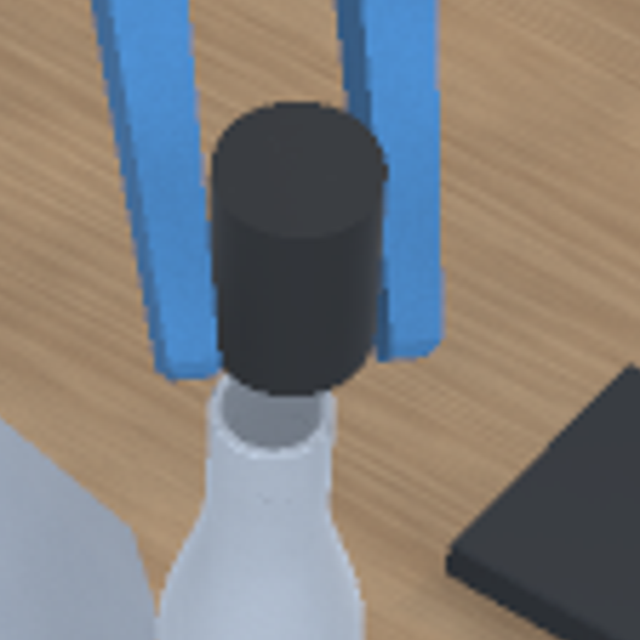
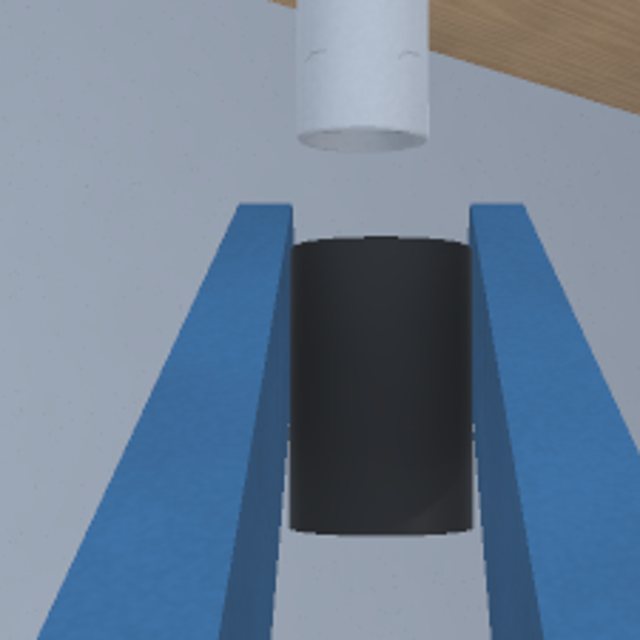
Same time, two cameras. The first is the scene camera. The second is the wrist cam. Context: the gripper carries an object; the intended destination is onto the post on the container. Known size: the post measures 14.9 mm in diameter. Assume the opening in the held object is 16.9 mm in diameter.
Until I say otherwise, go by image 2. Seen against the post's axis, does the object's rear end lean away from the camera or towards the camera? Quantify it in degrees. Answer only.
0°
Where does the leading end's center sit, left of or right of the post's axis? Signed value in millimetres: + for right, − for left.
+2.0
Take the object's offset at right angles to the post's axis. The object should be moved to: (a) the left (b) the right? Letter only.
a
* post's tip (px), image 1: x=272, y=407
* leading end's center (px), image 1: x=290, y=330
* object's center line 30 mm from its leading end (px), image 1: x=298, y=171
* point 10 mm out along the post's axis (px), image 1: x=274, y=357
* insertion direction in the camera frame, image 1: [-0.02, 0.62, 0.79]
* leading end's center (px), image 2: x=381, y=247
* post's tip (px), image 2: x=362, y=141
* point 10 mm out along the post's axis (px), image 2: x=362, y=229
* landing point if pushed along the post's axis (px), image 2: x=381, y=137
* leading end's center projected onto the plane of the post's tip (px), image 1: x=286, y=392
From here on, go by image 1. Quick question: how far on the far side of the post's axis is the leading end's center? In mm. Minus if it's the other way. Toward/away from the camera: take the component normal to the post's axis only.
+2.4
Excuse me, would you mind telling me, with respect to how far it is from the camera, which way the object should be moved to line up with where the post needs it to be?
Nearer the camera
